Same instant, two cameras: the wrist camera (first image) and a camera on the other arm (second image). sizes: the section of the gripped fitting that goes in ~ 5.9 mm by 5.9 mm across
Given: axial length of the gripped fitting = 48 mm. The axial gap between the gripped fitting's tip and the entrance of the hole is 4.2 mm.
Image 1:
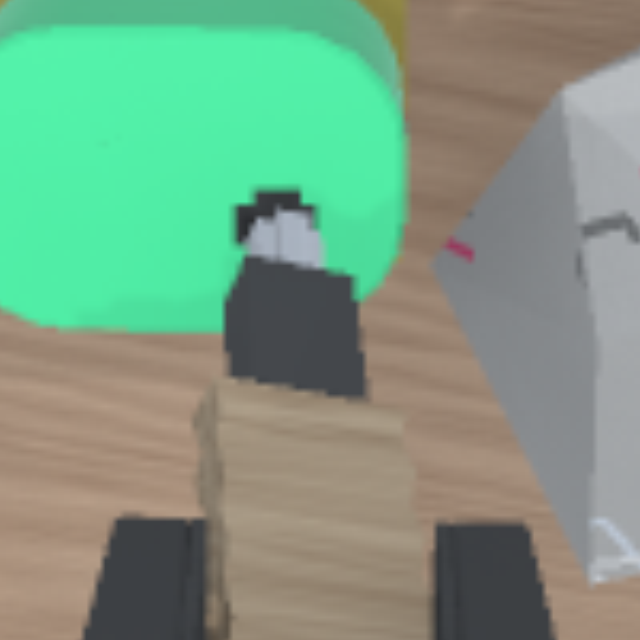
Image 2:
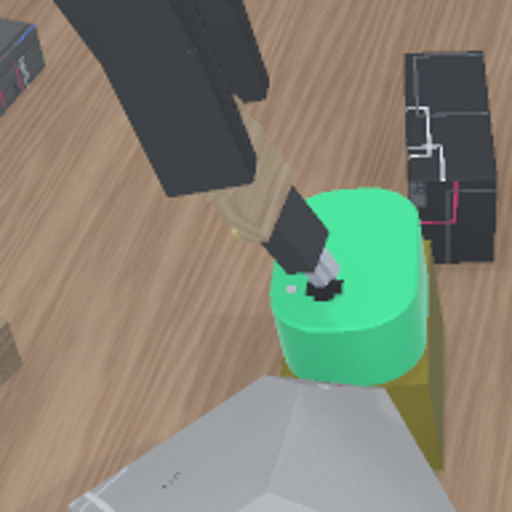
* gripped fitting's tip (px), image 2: [326, 274]

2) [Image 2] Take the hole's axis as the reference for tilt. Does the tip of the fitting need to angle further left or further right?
Further left

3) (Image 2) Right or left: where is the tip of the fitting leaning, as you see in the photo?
right
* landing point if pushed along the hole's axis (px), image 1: [284, 215]
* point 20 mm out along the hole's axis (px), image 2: [306, 208]
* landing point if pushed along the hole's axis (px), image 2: [329, 290]

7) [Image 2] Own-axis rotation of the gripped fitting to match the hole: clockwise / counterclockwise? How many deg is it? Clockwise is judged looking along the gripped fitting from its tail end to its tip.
18 deg counterclockwise

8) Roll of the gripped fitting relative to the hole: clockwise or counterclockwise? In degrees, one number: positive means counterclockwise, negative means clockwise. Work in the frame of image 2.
-18

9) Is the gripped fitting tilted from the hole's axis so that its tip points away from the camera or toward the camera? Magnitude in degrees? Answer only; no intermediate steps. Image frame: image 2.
1 deg away

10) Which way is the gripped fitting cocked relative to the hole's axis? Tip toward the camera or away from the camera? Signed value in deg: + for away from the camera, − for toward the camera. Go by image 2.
1
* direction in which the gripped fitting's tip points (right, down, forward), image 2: [0.45, 0.54, 0.71]

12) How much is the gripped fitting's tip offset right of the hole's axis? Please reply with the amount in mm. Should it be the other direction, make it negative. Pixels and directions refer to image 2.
0.9

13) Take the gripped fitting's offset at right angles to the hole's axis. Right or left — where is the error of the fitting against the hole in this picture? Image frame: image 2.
Right
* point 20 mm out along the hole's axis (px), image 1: [268, 329]
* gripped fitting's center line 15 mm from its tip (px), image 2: [285, 225]

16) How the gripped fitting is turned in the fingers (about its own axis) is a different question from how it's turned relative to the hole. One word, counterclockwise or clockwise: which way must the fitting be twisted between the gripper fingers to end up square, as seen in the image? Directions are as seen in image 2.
counterclockwise
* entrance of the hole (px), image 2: [324, 287]
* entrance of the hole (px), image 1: [275, 226]
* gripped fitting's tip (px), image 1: [283, 234]
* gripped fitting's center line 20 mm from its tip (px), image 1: [299, 413]
